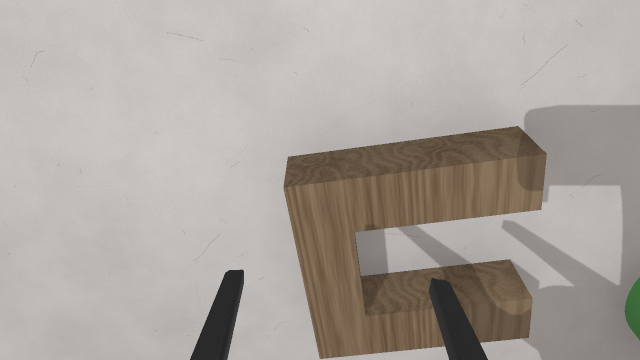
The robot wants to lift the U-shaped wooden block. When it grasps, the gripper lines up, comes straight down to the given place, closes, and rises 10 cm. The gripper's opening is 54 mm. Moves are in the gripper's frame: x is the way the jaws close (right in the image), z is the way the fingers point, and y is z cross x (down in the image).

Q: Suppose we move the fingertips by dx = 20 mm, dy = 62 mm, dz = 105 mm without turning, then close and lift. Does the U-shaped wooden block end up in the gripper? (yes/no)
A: no

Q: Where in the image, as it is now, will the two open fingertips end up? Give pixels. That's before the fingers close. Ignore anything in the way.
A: (310, 240) and (407, 245)

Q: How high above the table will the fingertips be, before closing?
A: 9 mm

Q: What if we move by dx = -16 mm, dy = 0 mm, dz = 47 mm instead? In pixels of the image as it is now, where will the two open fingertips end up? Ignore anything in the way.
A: (218, 192) and (360, 199)

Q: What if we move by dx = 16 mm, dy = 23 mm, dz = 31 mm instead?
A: (299, 271) and (443, 278)
